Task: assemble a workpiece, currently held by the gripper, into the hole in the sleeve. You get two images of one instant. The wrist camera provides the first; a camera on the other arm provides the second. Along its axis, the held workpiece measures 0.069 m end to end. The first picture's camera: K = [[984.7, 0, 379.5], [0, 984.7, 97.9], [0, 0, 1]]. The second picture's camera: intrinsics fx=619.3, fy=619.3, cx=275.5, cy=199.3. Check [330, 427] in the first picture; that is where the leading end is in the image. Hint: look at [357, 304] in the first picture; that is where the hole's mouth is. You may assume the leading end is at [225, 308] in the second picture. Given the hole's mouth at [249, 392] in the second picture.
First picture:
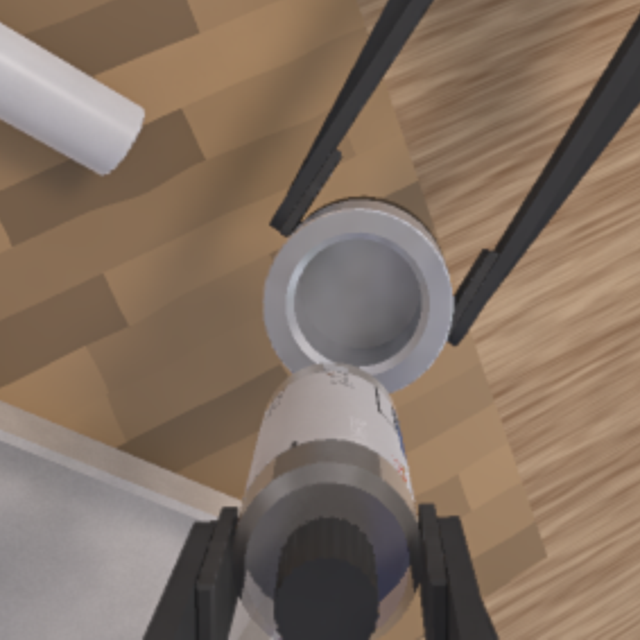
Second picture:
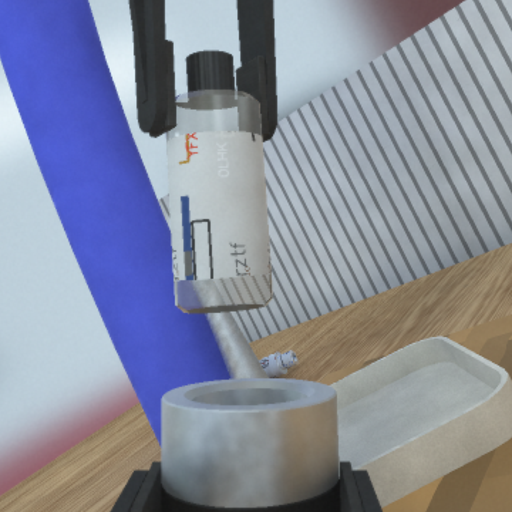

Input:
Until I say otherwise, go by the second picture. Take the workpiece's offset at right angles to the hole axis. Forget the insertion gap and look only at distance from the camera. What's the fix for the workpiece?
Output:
Move it toward the camera.
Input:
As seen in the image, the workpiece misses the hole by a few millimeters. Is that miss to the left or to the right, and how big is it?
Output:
To the left, 5.9 mm
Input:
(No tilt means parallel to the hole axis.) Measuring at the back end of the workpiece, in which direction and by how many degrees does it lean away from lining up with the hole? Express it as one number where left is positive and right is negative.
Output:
+3°
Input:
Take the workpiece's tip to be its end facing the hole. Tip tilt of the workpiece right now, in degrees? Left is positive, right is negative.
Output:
-3°
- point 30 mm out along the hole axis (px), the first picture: [351, 338]
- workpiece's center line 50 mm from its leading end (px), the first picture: [328, 541]
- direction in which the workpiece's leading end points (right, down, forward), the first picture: [-0.04, 0.01, 1.00]
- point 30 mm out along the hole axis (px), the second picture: [247, 263]
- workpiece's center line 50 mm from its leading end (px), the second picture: [213, 126]
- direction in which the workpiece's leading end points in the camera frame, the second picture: [0.07, 0.99, -0.09]
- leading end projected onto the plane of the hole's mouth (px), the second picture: [225, 379]
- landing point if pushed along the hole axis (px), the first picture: [336, 399]
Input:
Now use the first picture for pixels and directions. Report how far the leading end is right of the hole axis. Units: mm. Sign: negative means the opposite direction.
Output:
-4.5
